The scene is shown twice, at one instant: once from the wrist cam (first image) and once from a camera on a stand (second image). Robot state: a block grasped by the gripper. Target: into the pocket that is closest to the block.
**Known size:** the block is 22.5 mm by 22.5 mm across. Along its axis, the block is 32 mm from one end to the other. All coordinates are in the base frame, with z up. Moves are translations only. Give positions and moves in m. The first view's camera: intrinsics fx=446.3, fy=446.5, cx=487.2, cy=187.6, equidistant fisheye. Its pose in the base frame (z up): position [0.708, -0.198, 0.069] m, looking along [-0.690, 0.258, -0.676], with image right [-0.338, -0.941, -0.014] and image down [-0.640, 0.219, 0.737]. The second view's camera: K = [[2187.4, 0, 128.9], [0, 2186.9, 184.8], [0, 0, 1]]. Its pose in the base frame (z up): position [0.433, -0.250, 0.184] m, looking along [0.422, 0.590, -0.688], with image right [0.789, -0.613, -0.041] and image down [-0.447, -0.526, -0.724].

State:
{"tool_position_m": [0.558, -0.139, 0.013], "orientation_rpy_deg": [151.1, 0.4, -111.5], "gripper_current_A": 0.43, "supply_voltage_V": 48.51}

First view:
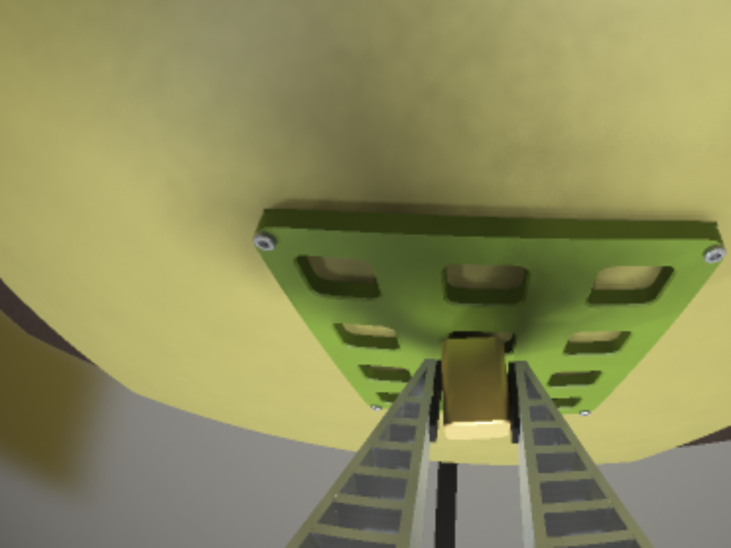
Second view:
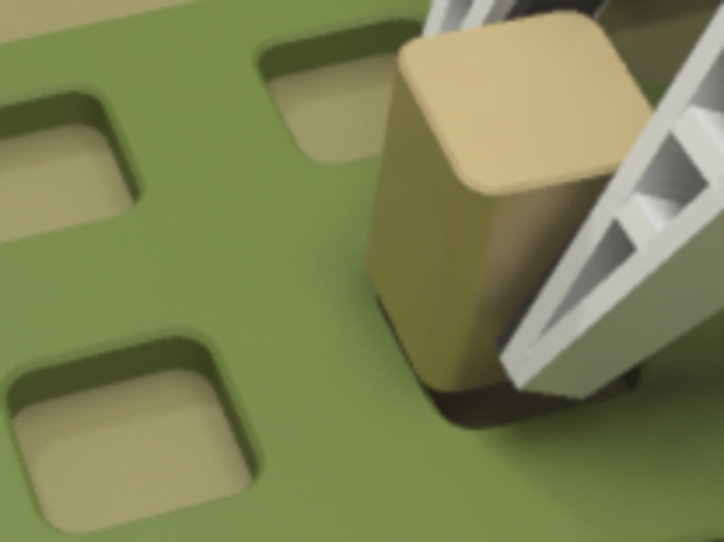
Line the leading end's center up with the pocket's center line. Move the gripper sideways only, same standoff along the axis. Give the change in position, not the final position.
[0.000, -0.004, 0.000]
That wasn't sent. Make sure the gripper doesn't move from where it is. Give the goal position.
[0.558, -0.139, 0.013]
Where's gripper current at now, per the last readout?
0.43 A
